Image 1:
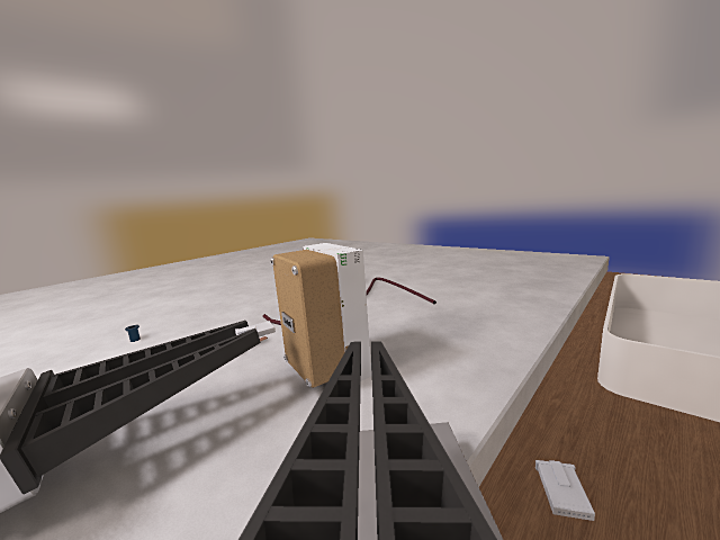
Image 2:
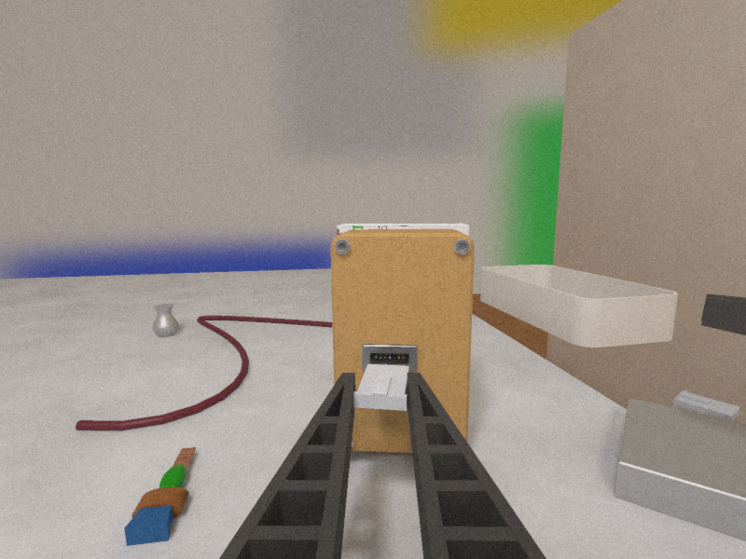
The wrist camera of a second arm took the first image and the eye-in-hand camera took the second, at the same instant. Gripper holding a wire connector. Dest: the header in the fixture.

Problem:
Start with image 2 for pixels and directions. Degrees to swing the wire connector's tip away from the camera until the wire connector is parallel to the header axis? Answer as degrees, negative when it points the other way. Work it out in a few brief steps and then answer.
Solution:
If it were straight, the wire connector would be seen about 22° from end-on
It's seen about 25° from end-on
Its rear end leans 25 - 22 = 3° further from the camera, so its tip points nearer to the camera
Answer: 3
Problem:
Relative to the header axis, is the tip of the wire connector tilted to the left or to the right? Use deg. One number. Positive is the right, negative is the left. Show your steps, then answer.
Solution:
Tip at (388, 369)
20 mm back along its center line: (382, 392)
If it were straight, that would be at (386, 391)
The difference has a component of 3.7 px to the left
At about 2.77 px/mm, that's 3.7 / 2.77 = 1.3 mm
Its rear end leans asin(1.3 / 20) = 4° that way, so its tip points to the right
Answer: 4
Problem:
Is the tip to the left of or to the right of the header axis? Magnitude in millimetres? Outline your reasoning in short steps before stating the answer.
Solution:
Tip at (388, 369), header at (389, 358)
Gap along the axis ≈ 12.6 mm
Pushed straight in, it lands at (389, 358)
Its miss has a component of 0.3 px to the left
Scale that way ≈ 2.29 px/mm
Offset = 0.3 / 2.29 = 0.1 mm
Answer: left, 0.1 mm
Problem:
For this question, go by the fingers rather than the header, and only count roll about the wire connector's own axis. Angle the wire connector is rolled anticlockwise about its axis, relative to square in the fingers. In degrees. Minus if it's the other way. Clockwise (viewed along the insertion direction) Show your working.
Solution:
Across its tip, its midline runs from (367, 368) to (409, 370)
Square in the fingers, that would run from (367, 368) to (409, 370)
So it's rolled about 0°
Answer: 0
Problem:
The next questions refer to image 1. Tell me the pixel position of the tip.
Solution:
(272, 326)
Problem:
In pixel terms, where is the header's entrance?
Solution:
(287, 322)
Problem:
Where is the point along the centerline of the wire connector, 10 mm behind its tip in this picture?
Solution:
(260, 329)
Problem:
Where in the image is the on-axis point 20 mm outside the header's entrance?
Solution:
(263, 329)
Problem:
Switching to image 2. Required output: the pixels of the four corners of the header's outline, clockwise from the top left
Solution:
(369, 353), (409, 353), (409, 364), (369, 363)
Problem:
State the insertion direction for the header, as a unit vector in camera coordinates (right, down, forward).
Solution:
[0.07, -0.17, 0.98]
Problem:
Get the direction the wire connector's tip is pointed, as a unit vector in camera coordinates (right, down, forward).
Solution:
[0.14, -0.20, 0.97]
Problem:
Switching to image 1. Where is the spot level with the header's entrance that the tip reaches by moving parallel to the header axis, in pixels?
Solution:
(287, 322)
